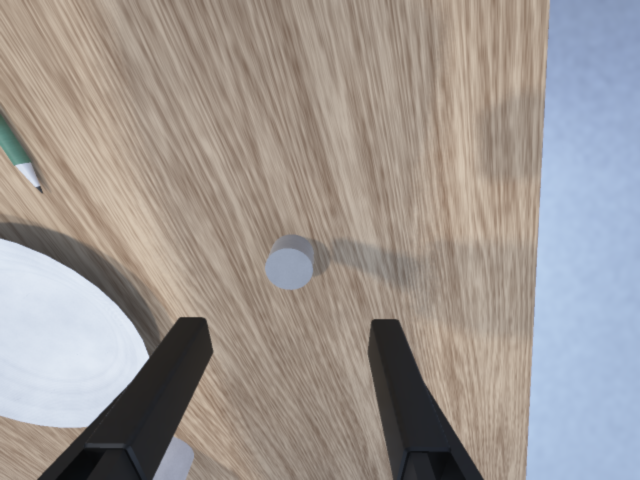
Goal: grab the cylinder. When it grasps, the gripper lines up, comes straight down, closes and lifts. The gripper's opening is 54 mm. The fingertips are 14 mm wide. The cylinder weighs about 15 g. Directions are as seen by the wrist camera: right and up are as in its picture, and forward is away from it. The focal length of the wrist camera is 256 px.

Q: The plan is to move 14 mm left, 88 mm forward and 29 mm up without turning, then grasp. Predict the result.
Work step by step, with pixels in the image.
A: Open fingertips: (245, 244) and (324, 245)
Their height above the table: 7 mm
Way in: clear.
The fingers overlap it by 16 mm from their tips.
Width at the pads: 29 mm
Once gripped, the pads press on it about 10° from head-on.
Weight: about 15 g
Center of mass: (290, 261), 10 mm horizontally from the middle of where it's gripped
The pads can hold that.
Answer: It's held firmly, and lifts cleanly.

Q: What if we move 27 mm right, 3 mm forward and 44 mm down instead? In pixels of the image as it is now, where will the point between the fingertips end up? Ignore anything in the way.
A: (366, 458)

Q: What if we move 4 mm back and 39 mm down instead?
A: (288, 461)
